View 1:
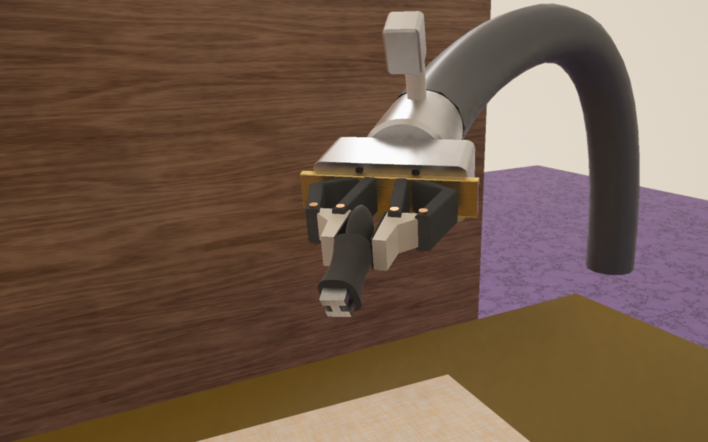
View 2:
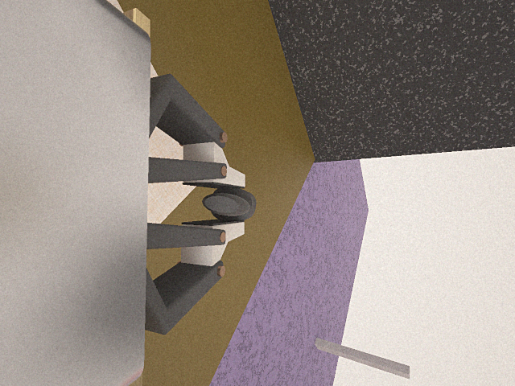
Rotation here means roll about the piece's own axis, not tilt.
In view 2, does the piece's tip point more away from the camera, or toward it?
away
